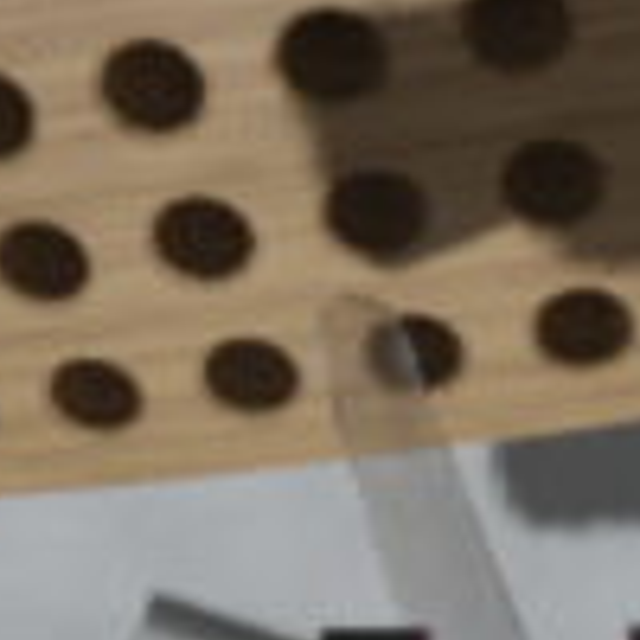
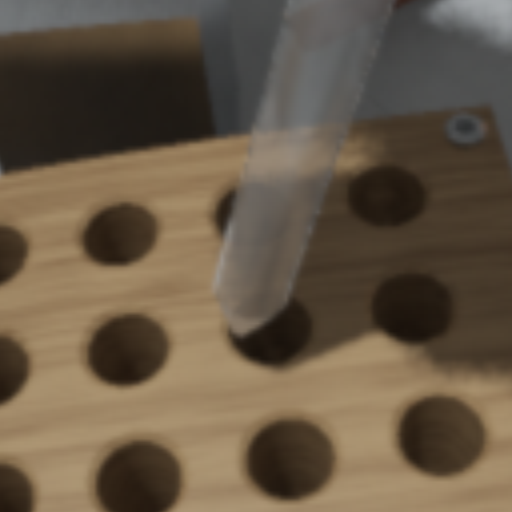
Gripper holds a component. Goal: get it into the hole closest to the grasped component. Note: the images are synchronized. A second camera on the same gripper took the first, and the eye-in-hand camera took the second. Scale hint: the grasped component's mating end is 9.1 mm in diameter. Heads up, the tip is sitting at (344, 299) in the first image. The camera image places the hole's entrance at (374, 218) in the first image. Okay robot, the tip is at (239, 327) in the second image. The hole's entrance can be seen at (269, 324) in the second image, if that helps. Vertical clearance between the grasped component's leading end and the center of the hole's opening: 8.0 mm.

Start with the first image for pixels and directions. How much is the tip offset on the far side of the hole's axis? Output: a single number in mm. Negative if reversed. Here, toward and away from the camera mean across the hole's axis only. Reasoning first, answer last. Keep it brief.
The first image: tip at (344, 299), hole at (374, 218)
The second image: tip at (239, 327), hole at (269, 324)
Let g be the gap along the axis, d the offset away from the first image's camera, and s the offset to the right in the first image
s ≈ -2.0 mm
In the first image it looks 9.1 mm out along the axis: 0.55 g + 0.83 d + 0.01 s = 9.1
In the second image it looks 0.1 mm out along the axis: 0.51 g - 0.81 d - 0.3 s = 0.1
Solving: g = 8.0 mm, d = 5.7 mm
Answer: 5.7

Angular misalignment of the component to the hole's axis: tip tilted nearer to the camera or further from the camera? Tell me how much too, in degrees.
9° further

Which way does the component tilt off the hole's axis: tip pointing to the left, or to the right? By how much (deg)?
14° left

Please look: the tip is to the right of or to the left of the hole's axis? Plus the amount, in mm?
2.0 mm left

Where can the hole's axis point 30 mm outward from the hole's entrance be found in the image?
(351, 389)

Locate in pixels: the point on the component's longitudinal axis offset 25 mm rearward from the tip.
(388, 425)

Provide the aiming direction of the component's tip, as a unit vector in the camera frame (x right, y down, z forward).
[-0.26, -0.29, 0.92]

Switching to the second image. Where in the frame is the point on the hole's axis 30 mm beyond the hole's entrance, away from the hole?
(250, 190)

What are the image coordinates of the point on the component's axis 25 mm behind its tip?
(278, 198)

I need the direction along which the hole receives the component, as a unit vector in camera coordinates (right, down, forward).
[0.00, 0.45, 0.89]

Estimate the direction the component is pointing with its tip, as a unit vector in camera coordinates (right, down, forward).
[-0.26, 0.52, 0.82]

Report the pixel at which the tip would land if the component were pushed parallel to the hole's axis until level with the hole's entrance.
(245, 357)

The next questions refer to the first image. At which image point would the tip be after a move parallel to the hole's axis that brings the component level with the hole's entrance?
(350, 257)

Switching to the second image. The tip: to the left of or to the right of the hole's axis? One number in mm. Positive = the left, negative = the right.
3.9

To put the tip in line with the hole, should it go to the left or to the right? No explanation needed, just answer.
right
